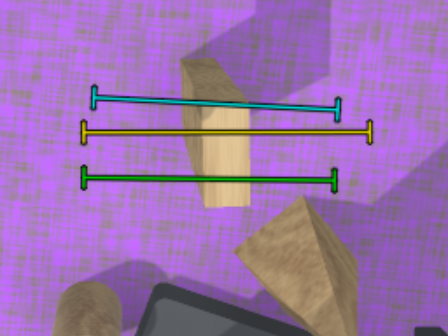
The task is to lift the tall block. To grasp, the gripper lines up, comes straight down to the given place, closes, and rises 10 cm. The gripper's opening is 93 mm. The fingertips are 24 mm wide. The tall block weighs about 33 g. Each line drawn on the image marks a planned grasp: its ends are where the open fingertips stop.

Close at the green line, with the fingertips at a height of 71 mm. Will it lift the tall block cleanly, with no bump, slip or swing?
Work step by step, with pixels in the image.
Open fingertips: [83, 177] and [334, 180]
Way in: clear.
The fingers overlap it by 29 mm from their tips.
Width at the pads: 15 mm
Once gripped, the pads press on it head-on.
Weight: about 33 g
Center of mass: [210, 121], 14 mm horizontally from the middle of where it's gripped
The pads can hold that.
Answer: Yes.
